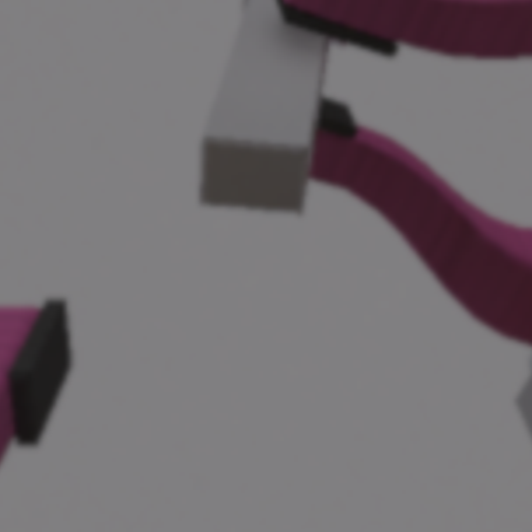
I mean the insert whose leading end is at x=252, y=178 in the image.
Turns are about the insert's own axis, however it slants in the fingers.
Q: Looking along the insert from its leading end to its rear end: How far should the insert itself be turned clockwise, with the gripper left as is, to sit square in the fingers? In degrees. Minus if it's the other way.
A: 19

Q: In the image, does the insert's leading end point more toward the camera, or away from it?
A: Toward
